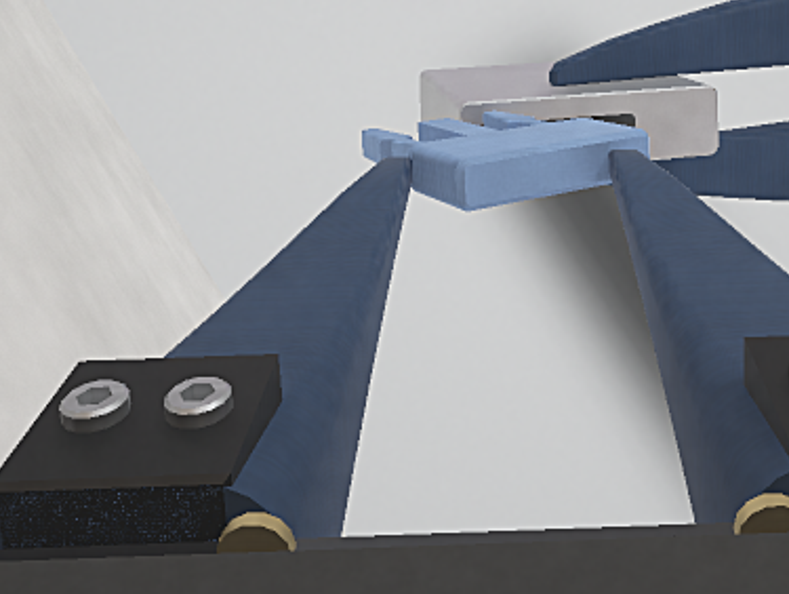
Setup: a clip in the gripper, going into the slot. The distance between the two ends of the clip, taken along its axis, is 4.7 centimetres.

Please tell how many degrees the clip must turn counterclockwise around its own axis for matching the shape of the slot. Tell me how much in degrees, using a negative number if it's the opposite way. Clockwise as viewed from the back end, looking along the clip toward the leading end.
-1

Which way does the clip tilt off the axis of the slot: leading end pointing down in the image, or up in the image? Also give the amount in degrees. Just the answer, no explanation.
1° down

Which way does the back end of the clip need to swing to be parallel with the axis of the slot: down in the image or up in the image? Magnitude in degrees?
1° down

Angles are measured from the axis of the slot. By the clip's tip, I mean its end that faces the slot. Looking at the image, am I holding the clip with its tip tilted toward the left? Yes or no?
Yes

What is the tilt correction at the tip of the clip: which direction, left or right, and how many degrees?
Right, 18°

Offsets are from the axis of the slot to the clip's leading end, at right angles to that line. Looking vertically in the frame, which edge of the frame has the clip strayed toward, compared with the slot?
The top edge

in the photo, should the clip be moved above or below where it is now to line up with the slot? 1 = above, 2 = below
2

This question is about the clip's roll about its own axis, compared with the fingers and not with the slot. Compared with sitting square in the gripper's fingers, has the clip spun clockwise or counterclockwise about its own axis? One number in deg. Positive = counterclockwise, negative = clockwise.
1
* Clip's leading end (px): (432, 133)
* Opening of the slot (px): (558, 134)
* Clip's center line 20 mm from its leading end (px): (481, 146)
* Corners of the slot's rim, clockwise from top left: (477, 124), (635, 113), (635, 143), (479, 156)
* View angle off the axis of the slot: 18°
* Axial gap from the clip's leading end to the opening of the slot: 8.0 mm
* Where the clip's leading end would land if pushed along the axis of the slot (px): (426, 126)
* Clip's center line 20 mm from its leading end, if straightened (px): (448, 152)
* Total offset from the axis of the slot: 28.4 mm
